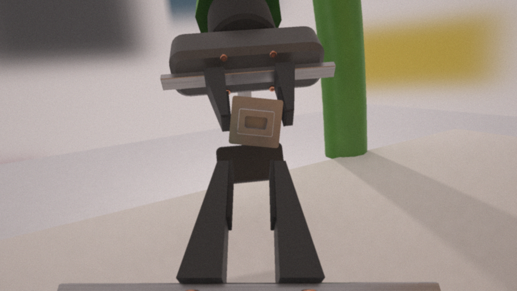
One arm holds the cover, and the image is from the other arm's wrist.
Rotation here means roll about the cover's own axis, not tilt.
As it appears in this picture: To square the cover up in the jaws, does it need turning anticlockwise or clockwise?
Anticlockwise
